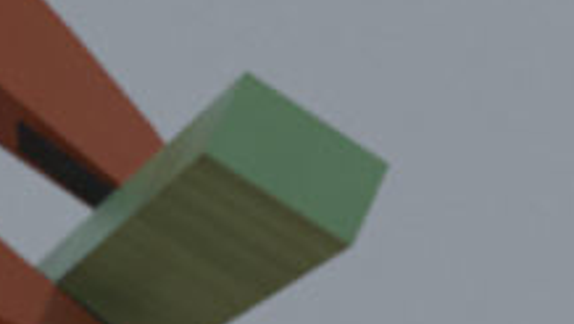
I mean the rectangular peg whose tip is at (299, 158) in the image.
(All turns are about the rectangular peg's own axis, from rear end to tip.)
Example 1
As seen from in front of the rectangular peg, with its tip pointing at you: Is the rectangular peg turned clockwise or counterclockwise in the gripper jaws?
counterclockwise
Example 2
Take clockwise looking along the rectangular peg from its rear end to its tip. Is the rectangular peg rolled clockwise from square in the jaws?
yes
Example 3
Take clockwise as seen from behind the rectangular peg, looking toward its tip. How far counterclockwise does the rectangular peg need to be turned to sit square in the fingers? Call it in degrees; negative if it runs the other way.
19.3
